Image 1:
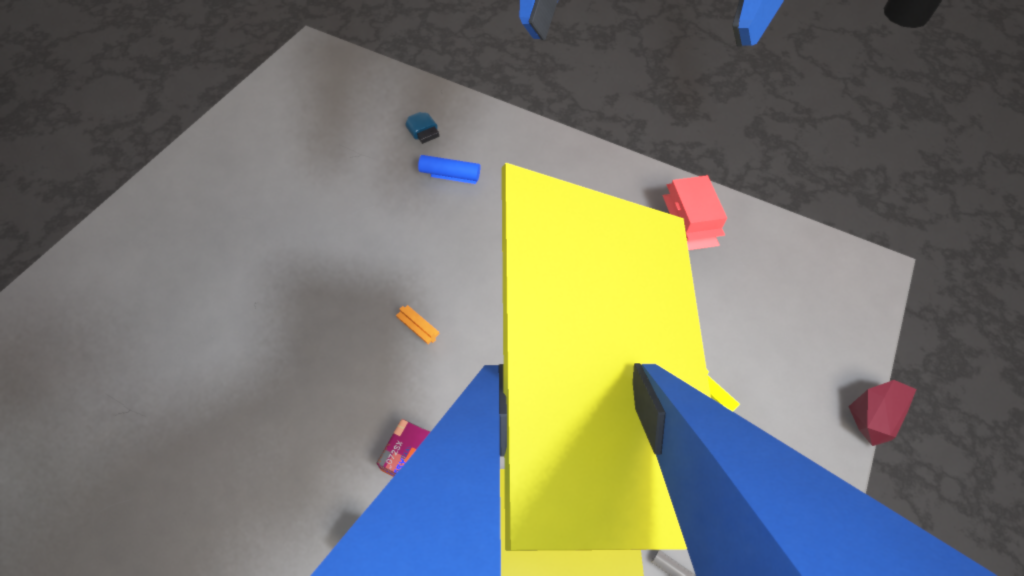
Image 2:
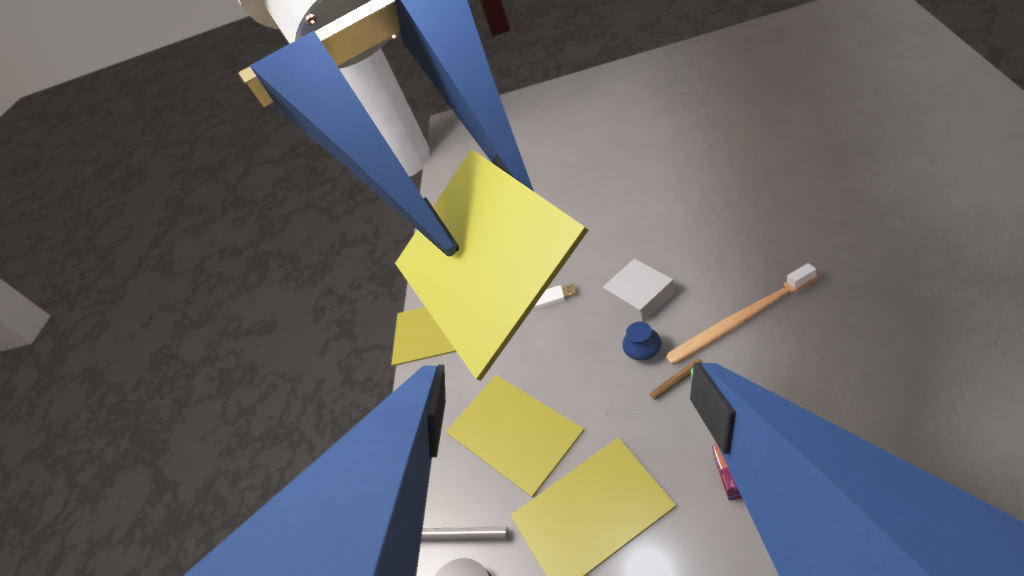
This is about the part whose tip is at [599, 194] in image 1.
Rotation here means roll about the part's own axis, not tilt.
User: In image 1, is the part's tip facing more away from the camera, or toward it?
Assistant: away

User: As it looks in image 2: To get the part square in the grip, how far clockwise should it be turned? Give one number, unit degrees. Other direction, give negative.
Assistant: 27
